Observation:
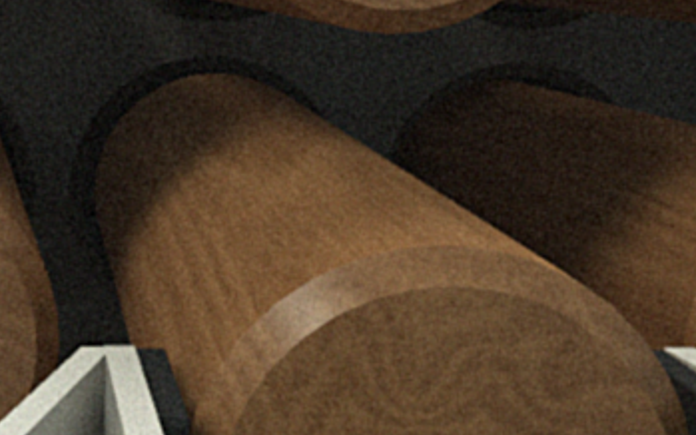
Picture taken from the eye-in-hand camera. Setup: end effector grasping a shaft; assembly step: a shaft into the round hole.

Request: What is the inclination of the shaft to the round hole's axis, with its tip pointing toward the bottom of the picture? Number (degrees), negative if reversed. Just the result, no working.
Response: -0.6

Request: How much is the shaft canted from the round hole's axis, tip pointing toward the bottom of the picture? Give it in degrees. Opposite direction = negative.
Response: -0.6

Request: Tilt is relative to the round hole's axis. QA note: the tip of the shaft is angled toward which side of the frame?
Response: Right

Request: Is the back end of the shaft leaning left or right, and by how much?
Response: Left, 3.4°

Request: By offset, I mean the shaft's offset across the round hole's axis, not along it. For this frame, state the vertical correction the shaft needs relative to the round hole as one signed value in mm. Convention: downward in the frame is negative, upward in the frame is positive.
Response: -1.4 mm

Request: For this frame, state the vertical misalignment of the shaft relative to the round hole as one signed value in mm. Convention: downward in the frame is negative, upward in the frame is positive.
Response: +1.4 mm
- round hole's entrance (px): [207, 195]
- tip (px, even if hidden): [212, 189]
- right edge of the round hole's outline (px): [330, 194]
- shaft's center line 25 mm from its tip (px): [240, 228]
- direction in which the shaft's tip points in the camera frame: [0.02, -0.11, 0.99]

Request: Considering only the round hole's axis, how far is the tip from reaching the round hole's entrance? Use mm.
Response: Hard to tell when looking along the axis: probably 0 to 12 mm. A look from the side would help.
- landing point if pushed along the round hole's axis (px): [207, 185]
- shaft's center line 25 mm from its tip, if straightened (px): [253, 226]
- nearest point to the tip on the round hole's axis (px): [212, 200]
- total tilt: 3.4°
